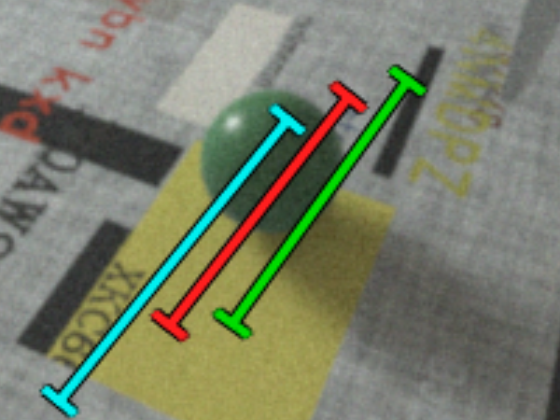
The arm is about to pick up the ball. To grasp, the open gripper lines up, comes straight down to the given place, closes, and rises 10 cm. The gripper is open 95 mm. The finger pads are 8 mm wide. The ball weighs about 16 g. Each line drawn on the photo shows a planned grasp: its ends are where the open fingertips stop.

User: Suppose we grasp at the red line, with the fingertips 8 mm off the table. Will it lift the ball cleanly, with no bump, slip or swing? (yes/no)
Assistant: yes
